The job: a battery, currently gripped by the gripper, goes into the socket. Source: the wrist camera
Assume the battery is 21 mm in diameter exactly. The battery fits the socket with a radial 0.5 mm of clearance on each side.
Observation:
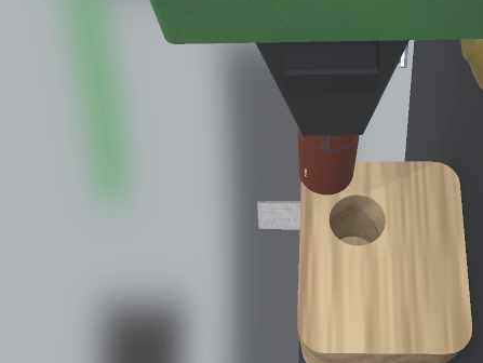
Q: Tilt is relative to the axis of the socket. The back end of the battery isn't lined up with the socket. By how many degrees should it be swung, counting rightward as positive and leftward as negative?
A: -2°

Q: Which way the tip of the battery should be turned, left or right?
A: It should be turned to the right.

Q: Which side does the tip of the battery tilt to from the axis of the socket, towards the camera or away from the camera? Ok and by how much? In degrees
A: 1° towards

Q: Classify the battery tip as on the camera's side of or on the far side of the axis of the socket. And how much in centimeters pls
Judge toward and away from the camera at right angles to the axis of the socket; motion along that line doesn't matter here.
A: 1.51 cm to the far side

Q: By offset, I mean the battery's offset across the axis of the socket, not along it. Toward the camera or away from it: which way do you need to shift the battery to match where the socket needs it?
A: Toward
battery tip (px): [326, 171]
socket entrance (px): [357, 219]
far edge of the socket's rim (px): [358, 195]
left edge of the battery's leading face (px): [299, 169]
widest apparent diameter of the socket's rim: 56 px
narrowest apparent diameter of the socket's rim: 50 px
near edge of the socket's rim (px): [356, 245]
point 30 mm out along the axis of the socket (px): [362, 178]
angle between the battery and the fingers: 3°

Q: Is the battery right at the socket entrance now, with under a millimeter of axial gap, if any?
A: no
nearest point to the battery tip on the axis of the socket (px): [358, 208]
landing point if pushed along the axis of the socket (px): [326, 184]
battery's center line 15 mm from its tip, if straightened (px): [326, 148]
